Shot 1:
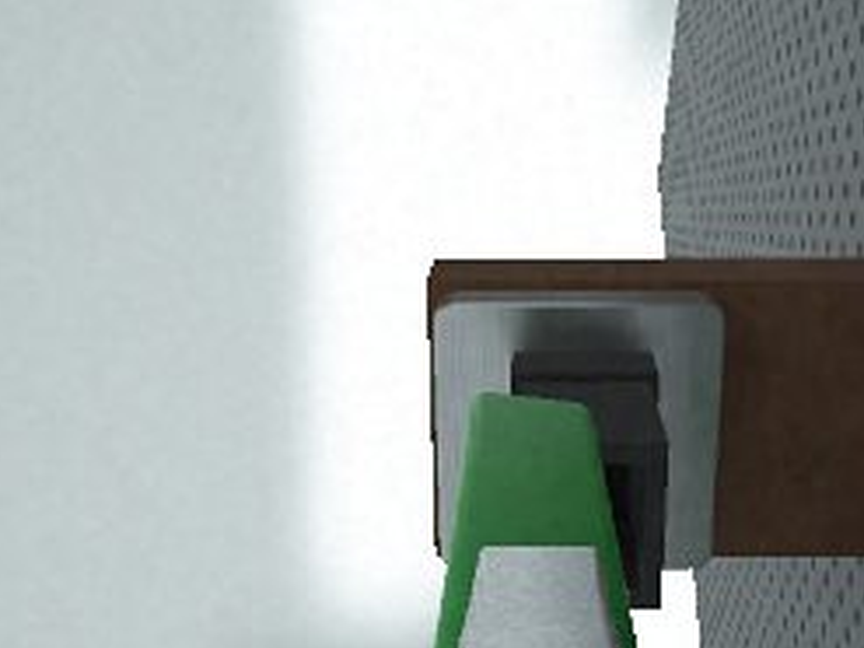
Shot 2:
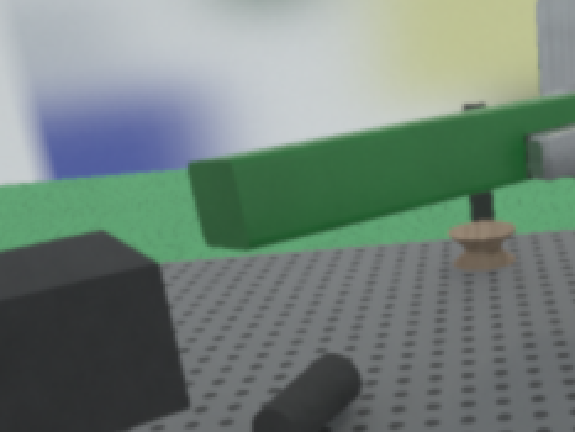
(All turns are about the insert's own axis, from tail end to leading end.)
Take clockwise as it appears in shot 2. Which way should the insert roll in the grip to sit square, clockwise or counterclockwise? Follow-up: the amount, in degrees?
7 degrees clockwise
